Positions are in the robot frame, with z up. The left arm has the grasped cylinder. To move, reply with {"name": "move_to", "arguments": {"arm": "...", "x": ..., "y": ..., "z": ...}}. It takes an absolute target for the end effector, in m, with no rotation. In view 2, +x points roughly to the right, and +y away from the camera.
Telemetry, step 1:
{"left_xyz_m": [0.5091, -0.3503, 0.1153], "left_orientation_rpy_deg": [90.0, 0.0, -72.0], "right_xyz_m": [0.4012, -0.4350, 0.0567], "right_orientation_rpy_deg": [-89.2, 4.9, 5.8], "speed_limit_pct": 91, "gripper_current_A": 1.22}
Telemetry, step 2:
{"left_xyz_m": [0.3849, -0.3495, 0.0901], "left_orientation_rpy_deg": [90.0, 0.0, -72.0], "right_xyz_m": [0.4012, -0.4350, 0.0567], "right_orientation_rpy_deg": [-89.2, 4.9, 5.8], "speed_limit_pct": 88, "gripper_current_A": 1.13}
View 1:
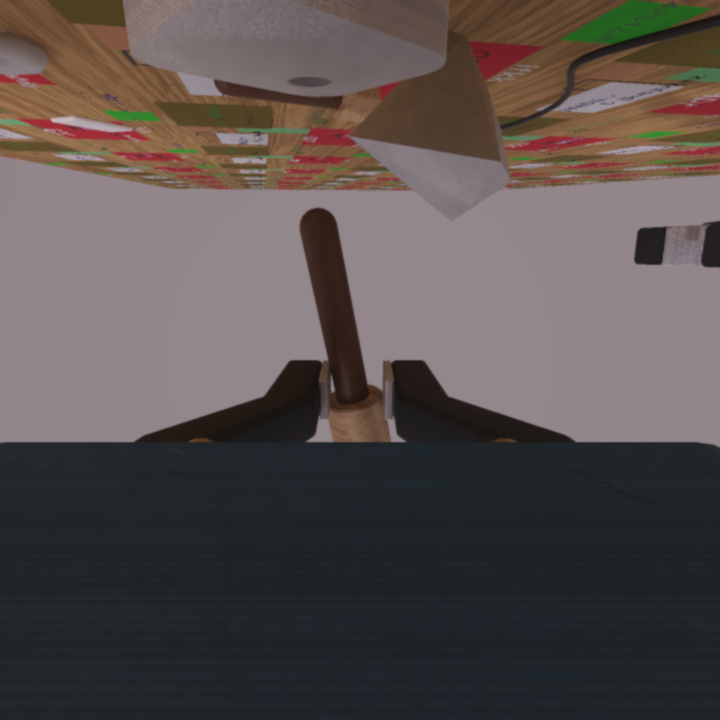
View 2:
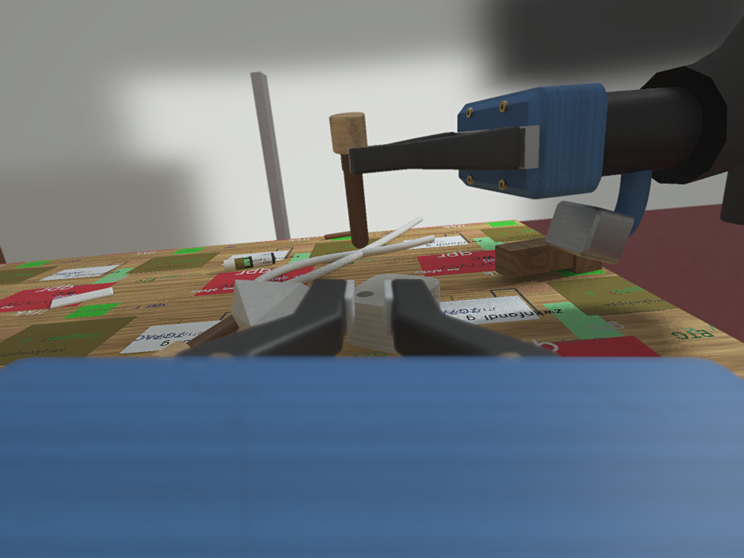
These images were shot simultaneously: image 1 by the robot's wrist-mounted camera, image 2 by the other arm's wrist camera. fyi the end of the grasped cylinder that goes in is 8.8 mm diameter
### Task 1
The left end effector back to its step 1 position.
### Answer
{"name": "move_to", "arguments": {"arm": "left", "x": 0.5091, "y": -0.3503, "z": 0.1153}}
